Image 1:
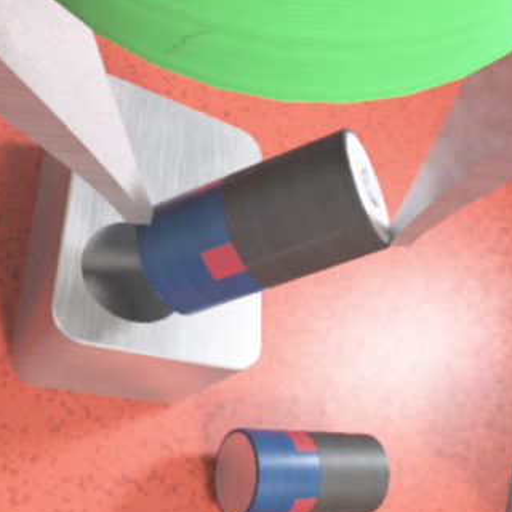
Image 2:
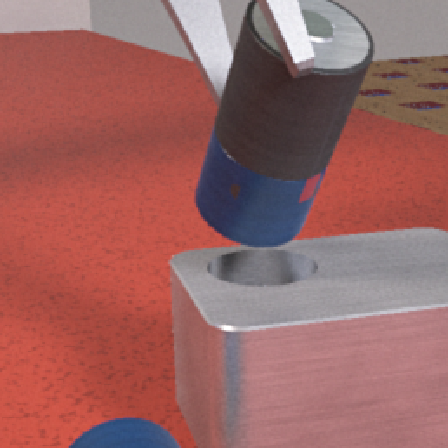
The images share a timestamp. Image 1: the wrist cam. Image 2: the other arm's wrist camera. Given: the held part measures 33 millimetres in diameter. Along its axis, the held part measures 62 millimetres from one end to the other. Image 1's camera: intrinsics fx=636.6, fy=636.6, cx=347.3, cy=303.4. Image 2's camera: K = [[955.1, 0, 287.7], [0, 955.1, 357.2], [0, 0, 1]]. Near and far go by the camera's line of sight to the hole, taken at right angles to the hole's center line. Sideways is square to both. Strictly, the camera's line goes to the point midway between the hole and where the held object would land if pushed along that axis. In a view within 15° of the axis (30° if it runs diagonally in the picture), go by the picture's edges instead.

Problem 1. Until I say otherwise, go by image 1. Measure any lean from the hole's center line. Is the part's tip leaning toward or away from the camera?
It's leaning toward the camera.
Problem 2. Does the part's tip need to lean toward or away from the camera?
It needs to lean away from the camera.
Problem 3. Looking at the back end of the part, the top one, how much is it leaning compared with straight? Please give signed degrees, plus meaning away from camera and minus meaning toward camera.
+25°
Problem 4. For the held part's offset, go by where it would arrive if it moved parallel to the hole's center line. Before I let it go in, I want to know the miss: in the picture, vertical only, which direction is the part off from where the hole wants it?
Down
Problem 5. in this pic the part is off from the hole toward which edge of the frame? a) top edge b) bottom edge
b
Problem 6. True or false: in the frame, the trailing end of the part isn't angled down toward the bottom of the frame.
False
